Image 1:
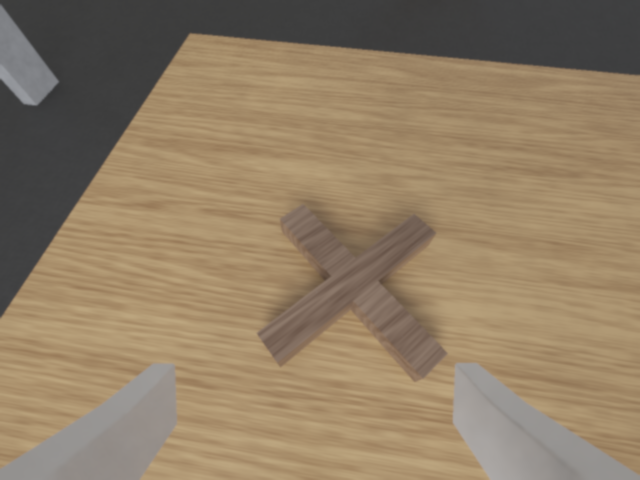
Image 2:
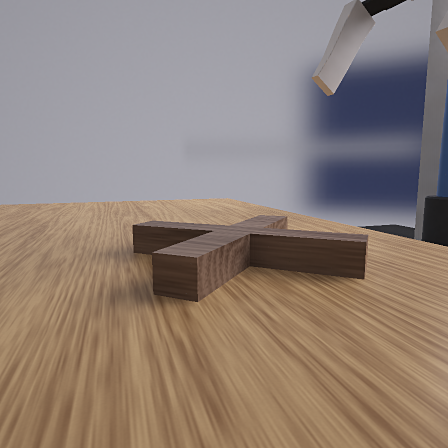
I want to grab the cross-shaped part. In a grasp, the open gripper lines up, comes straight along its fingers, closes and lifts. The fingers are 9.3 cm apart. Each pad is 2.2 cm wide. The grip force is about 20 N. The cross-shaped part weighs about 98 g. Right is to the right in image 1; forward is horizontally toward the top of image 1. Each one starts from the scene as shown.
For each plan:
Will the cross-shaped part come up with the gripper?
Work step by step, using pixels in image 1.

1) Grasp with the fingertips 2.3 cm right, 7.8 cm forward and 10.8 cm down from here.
Open fingertips: (285, 290) and (408, 290)
Their height above the table: 2.0 cm
Way in: clear.
The fingers overlap it by 0.9 cm from their tips.
They meet a corner or a slope.
That's too steep for friction to hold.
Answer: No

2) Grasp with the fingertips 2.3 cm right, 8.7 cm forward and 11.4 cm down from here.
Open fingertips: (286, 283) and (404, 283)
Their height above the table: 1.4 cm
Way in: clear.
The fingers overlap it by 1.6 cm from their tips.
They meet a corner or a slope.
That's too steep for friction to hold.
Answer: No
